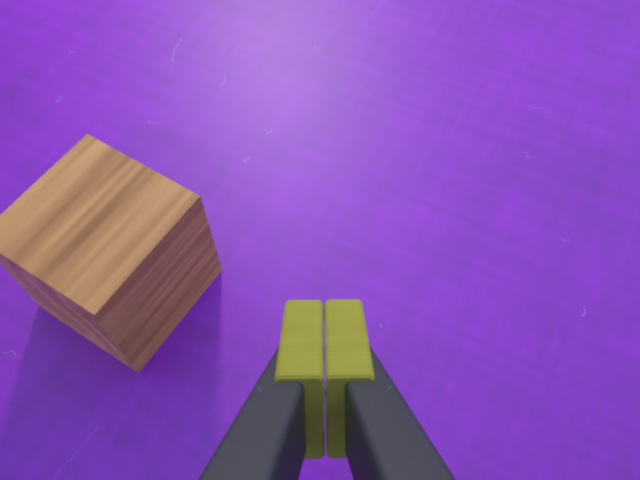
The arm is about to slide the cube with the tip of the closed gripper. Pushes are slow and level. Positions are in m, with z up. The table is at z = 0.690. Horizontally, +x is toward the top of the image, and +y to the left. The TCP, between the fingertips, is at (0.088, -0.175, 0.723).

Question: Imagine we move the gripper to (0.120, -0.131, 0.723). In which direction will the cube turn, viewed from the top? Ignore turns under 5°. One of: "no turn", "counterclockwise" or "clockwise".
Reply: counterclockwise
